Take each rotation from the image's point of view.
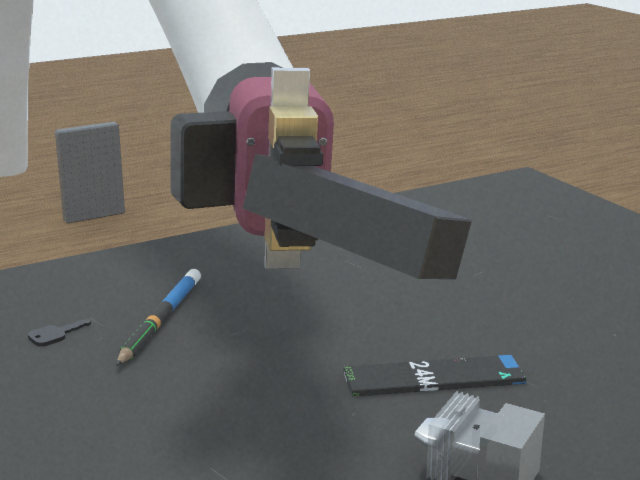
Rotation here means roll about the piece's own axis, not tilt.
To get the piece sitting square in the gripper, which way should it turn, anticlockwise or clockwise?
anticlockwise
